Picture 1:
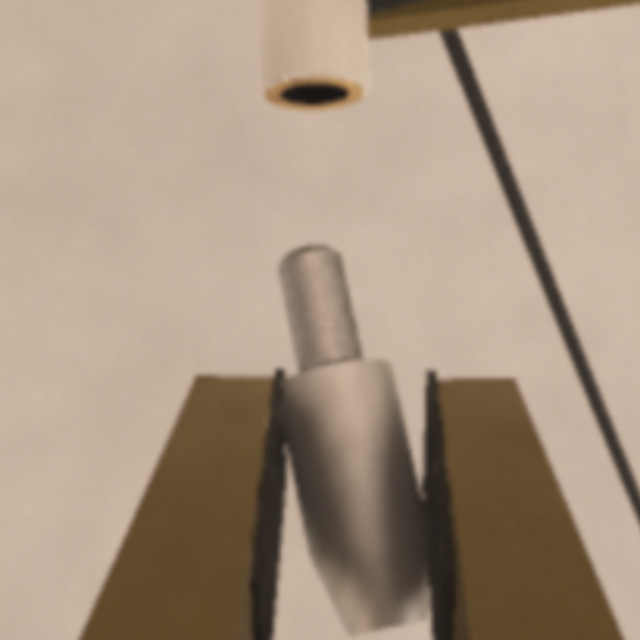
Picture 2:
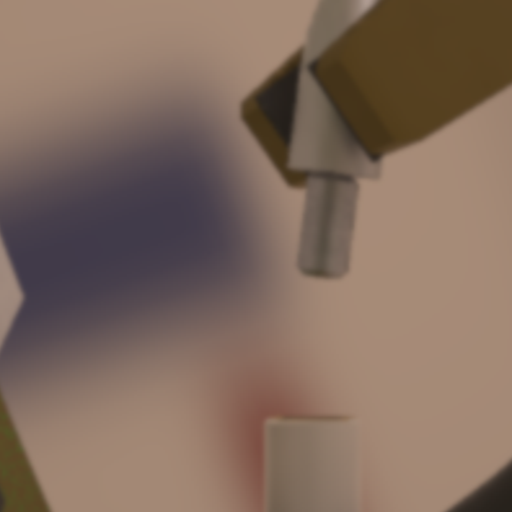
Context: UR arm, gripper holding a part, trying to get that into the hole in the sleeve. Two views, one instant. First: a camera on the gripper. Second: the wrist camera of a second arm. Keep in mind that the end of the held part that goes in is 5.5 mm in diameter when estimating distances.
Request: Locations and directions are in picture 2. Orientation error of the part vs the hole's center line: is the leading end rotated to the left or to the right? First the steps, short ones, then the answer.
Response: Leading end at x=321, y=277
20 mm back along its center line: x=345, y=88
If it were straight, that would be at x=320, y=91
The difference has a component of 23.9 px to the right
At about 9.38 px/mm, that's 23.9 / 9.38 = 2.5 mm
Its back end leans asin(2.5 / 20) = 7° that way, so its leading end points to the left
=> Left
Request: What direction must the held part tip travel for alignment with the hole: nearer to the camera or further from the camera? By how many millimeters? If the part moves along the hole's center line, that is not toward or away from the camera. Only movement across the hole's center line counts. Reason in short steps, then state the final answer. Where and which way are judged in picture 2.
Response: Picture 2: leading end at x=321, y=277, hole at x=313, y=418
Picture 1: leading end at x=307, y=252, hole at x=314, y=94
Let g be the gap along the axis, d the offset away from picture 2's camera, and s the offset to the right in picture 2
s ≈ 0.8 mm
In picture 2 it looks 14.8 mm out along the axis: 1.0 g + 0.04 d = 14.8
In picture 1 it looks -1.0 mm across the axis (right is positive): -0.89 d + 0.45 s = -1.0
Solving: g = 14.7 mm, d = 1.5 mm
=> 1.5 mm nearer
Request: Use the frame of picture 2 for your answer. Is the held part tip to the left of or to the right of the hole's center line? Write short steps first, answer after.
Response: Leading end at x=321, y=277, hole at x=313, y=418
Gap along the axis ≈ 14.7 mm
Pushed straight in, it lands at x=321, y=417
Its miss has a component of 7.9 px to the right
Scale that way ≈ 9.68 px/mm
Offset = 7.9 / 9.68 = 0.8 mm
=> Right
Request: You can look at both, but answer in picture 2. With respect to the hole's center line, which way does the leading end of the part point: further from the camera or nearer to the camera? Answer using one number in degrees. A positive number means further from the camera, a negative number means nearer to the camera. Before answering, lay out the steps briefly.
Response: If it were straight, the part would be seen about 94° from end-on
It's seen about 87° from end-on
Its back end leans 94 - 87 = 7° nearer to the camera, so its leading end points further from the camera
=> 7
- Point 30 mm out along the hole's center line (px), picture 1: x=325, y=432
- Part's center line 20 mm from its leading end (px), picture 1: x=355, y=481
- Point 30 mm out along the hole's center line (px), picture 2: x=313, y=131
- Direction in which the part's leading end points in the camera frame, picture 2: [-0.13, 0.99, -0.05]
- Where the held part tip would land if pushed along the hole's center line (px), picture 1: x=303, y=89
